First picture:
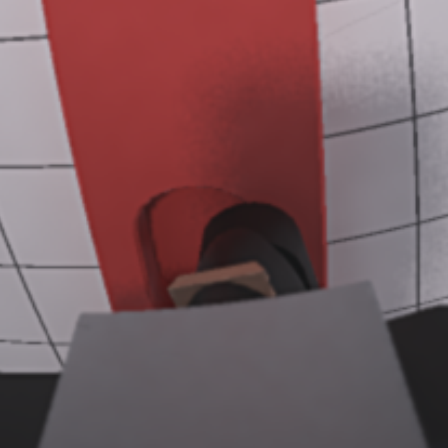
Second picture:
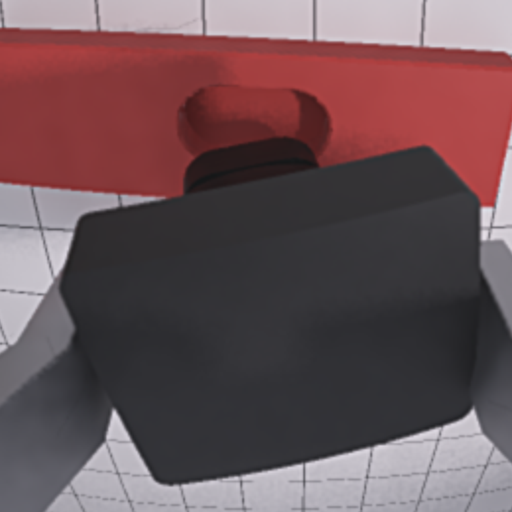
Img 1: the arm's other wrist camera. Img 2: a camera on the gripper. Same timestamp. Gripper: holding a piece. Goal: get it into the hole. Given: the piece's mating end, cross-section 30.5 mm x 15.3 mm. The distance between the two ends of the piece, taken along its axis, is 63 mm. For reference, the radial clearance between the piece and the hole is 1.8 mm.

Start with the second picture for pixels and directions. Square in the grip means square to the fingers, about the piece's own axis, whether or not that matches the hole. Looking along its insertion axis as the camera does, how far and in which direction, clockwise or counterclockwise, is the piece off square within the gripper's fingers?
It's 7° counterclockwise off square in the fingers.

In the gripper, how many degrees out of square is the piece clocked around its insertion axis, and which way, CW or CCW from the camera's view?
7° CCW

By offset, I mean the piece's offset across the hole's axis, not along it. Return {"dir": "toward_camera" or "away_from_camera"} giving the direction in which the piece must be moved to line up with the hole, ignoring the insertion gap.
{"dir": "toward_camera"}

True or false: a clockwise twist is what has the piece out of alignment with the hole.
False

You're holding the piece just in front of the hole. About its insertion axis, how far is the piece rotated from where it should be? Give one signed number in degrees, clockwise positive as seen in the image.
-11°

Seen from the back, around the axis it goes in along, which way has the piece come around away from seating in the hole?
Counterclockwise

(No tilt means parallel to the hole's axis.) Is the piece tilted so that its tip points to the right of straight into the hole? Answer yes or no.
no

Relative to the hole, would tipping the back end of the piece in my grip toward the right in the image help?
No

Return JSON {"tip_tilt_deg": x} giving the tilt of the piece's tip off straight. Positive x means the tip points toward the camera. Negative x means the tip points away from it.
{"tip_tilt_deg": -3}
